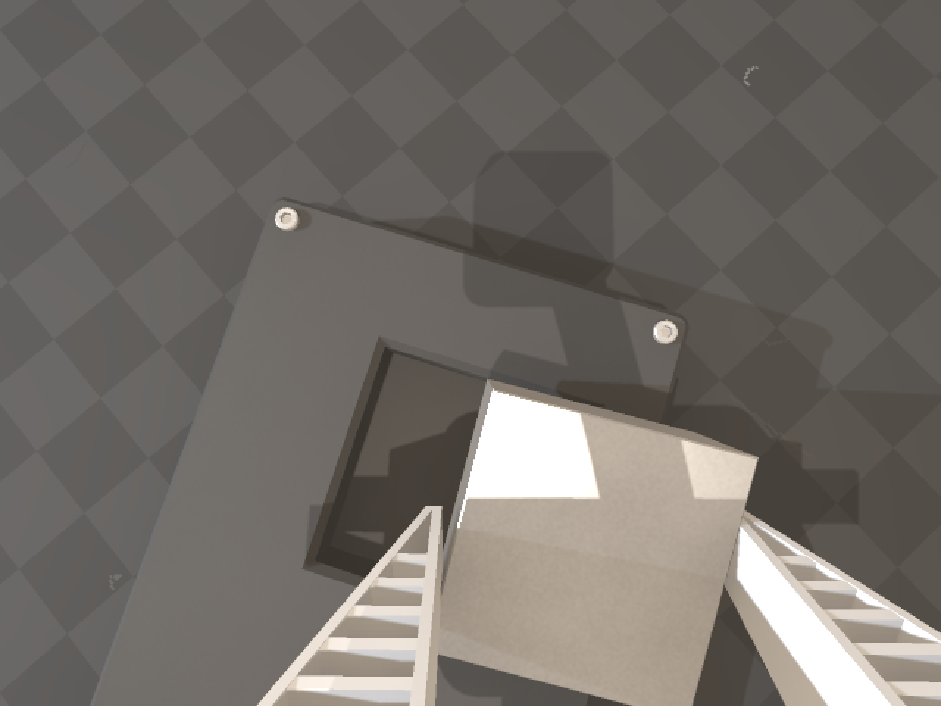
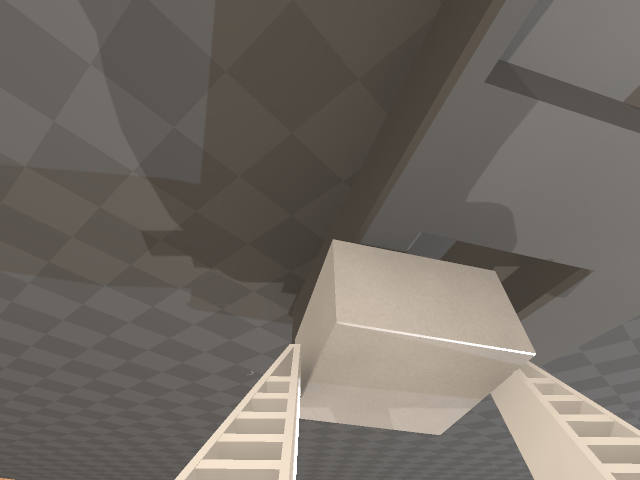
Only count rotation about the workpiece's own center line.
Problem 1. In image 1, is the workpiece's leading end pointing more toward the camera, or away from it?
Away

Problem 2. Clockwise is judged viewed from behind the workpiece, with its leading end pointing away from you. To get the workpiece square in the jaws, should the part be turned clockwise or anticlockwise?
Anticlockwise

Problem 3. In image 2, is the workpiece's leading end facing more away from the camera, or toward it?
Away
